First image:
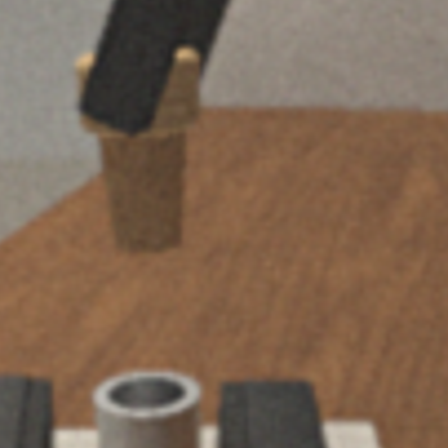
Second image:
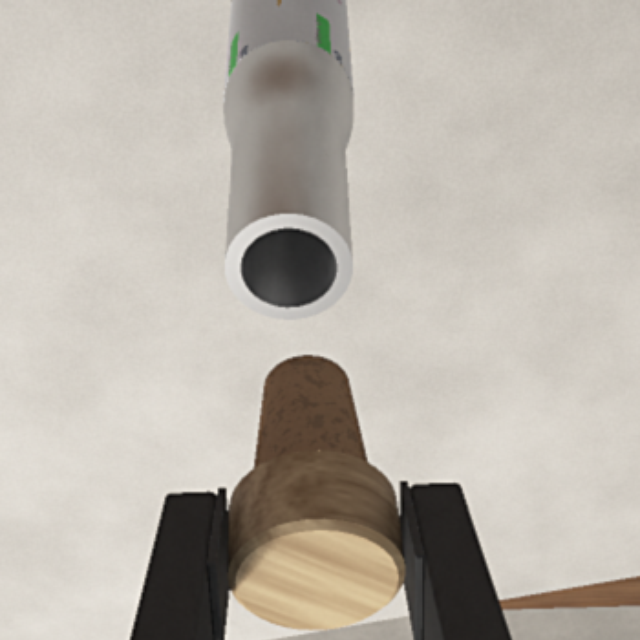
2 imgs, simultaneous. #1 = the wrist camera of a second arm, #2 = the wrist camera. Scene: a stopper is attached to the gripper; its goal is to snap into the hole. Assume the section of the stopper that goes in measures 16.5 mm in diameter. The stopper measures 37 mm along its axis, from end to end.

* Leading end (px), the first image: [148, 242]
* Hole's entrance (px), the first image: [146, 393]
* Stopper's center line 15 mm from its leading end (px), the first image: [143, 169]
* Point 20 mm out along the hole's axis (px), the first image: [141, 304]
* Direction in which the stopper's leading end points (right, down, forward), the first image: [0.06, 0.91, 0.40]
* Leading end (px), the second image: [306, 387]
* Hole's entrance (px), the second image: [288, 269]
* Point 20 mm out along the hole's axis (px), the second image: [288, 344]
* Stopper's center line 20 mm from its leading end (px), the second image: [311, 484]
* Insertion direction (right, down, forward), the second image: [-0.01, -0.75, 0.66]
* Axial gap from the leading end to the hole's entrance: 34 mm
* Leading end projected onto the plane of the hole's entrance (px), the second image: [304, 253]
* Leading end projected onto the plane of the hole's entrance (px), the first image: [157, 399]

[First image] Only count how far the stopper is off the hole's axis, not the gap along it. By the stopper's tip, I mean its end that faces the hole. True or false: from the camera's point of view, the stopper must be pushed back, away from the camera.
True

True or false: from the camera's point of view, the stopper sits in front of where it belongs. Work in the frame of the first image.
True

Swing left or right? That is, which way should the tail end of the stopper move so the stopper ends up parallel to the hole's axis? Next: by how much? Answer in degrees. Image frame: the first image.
0°

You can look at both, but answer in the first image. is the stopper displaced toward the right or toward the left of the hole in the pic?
toward the right

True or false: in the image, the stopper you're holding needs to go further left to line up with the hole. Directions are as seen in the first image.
True

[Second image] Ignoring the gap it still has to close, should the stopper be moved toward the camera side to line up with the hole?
No

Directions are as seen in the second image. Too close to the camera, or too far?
Too close.
